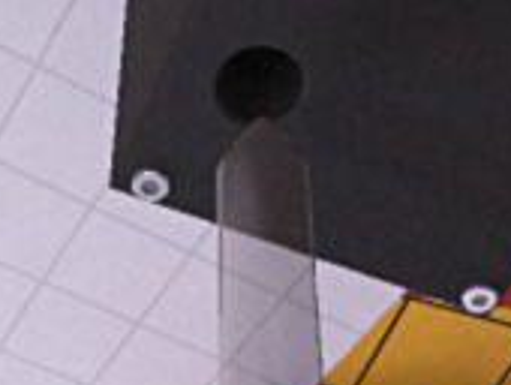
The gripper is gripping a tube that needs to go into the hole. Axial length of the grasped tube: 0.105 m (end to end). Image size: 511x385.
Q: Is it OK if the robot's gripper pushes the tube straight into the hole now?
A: Yes. It's lined up and straight, so slide it straight in.

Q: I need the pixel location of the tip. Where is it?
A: x=261, y=126

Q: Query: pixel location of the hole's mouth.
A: x=260, y=87

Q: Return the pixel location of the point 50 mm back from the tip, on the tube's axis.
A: x=269, y=364

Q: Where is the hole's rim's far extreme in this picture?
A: x=261, y=125

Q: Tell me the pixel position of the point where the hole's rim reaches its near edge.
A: x=258, y=48

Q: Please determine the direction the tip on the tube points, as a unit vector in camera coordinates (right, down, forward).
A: [0.00, -0.75, 0.66]

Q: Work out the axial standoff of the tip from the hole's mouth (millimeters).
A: 10.4 mm

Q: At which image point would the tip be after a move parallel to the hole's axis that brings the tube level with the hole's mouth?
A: x=260, y=87
